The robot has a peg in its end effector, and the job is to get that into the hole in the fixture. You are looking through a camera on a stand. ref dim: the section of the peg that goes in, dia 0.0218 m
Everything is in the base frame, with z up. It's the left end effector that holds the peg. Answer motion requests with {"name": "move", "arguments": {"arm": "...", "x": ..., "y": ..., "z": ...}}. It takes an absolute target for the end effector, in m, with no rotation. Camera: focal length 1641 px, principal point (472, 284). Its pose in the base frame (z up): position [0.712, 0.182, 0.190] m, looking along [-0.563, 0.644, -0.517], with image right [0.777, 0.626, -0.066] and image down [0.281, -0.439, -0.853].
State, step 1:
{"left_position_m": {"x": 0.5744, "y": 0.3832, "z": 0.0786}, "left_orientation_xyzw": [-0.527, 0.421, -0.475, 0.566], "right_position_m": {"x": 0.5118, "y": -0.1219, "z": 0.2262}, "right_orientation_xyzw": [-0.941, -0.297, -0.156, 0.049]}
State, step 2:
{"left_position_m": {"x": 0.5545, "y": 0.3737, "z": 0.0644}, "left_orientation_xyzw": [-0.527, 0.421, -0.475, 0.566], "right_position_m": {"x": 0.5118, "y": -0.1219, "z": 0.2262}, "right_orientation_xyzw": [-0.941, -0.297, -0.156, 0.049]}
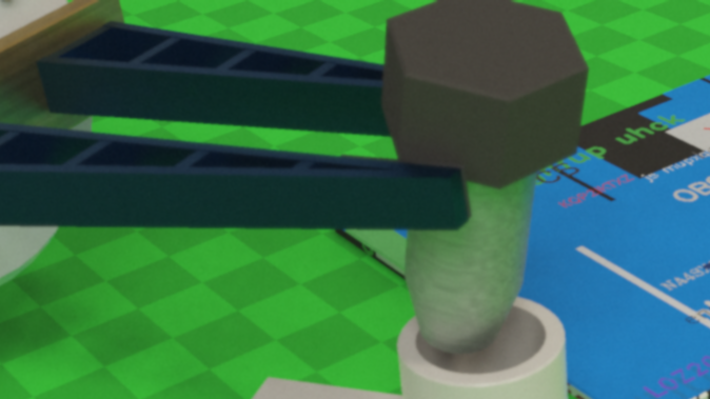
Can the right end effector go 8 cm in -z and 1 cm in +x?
{"name": "move", "arguments": {"arm": "right", "x": 0.5218, "y": -0.1219, "z": 0.1462}}
